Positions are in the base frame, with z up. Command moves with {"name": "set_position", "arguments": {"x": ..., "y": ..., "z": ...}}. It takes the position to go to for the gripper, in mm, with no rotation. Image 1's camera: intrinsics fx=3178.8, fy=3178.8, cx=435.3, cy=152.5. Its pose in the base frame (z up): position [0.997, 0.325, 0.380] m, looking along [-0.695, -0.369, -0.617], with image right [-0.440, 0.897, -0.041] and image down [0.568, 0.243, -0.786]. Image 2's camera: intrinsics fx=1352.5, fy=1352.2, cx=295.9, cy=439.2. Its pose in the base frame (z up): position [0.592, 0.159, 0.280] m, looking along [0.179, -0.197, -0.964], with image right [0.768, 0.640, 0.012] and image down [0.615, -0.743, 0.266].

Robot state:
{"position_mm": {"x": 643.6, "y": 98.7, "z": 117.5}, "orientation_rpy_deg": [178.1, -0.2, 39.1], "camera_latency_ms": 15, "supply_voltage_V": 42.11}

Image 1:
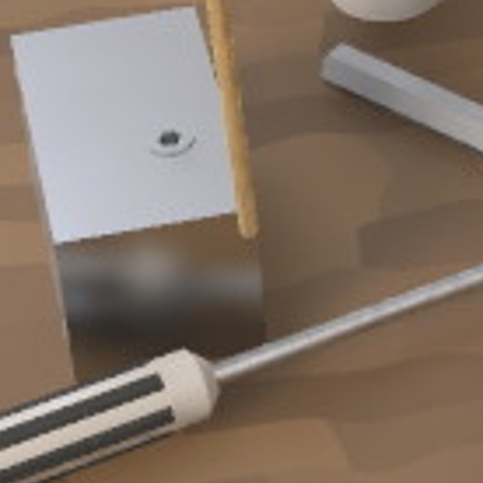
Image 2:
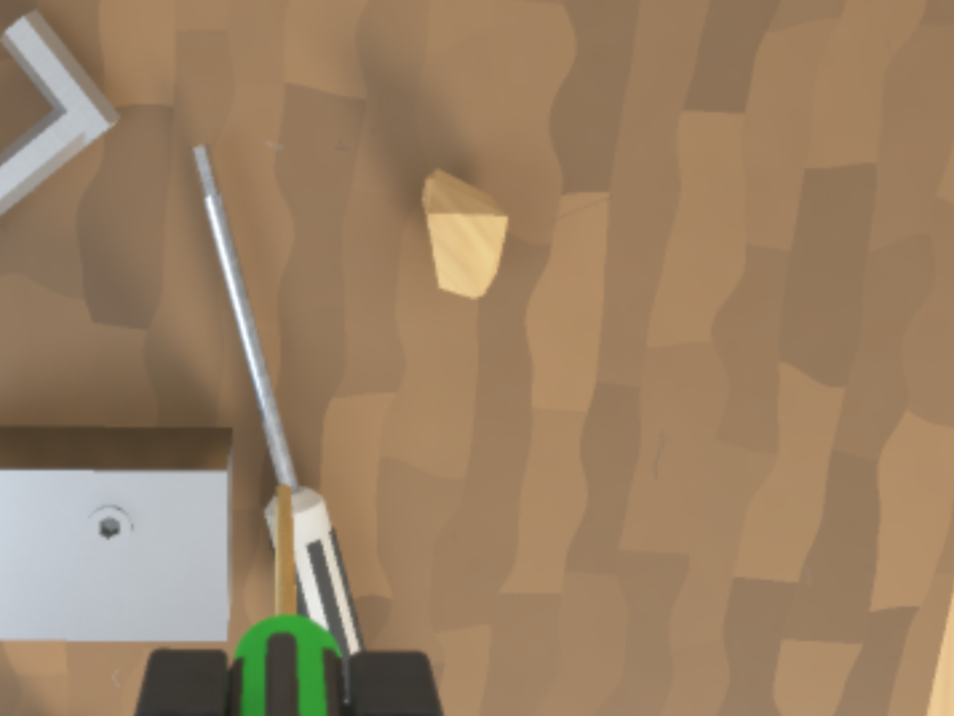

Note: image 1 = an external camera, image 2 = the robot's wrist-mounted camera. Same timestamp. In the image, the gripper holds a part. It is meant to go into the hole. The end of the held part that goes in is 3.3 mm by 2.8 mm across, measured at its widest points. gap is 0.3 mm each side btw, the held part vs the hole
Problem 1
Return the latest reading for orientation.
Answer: [178.1, -0.2, 39.1]
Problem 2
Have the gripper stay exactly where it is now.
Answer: {"name": "set_position", "arguments": {"x": 643.6, "y": 98.7, "z": 117.5}}
